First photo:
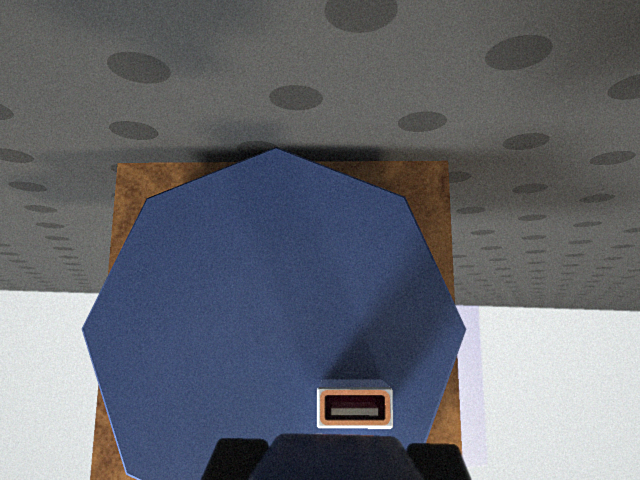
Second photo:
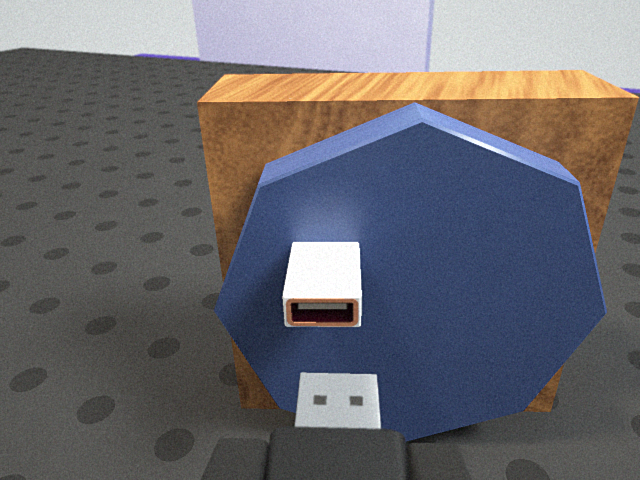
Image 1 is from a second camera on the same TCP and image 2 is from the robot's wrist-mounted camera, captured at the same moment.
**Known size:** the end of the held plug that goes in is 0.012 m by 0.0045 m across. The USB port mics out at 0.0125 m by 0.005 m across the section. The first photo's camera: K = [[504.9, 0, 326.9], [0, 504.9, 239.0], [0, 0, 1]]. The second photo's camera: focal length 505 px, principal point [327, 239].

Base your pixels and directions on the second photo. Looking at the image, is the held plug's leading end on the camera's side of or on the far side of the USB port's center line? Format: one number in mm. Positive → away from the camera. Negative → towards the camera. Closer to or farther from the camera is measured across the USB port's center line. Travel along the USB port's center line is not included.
-3.7

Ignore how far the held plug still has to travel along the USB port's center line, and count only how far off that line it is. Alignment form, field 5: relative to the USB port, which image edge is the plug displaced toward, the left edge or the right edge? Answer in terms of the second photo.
Right edge

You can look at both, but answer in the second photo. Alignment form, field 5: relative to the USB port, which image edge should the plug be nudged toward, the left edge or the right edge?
Left edge
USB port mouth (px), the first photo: [354, 407]
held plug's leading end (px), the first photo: [337, 448]
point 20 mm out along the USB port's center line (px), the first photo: [358, 423]
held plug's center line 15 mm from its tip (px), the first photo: [337, 472]
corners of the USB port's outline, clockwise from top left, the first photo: [324, 394], [385, 395], [385, 420], [324, 420]
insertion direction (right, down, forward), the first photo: [0.02, 0.20, 0.98]
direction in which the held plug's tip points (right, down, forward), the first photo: [0.02, 0.20, 0.98]
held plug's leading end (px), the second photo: [338, 382]
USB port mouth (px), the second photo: [322, 312]
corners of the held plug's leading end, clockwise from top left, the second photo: [300, 371], [377, 373], [375, 394], [300, 392]
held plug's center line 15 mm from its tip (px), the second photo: [337, 466]
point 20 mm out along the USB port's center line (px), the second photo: [317, 386]
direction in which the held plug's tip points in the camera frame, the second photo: [0.03, -0.49, 0.87]
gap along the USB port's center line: 22.6 mm
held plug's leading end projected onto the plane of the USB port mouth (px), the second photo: [339, 298]
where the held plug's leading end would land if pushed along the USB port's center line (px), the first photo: [337, 425]
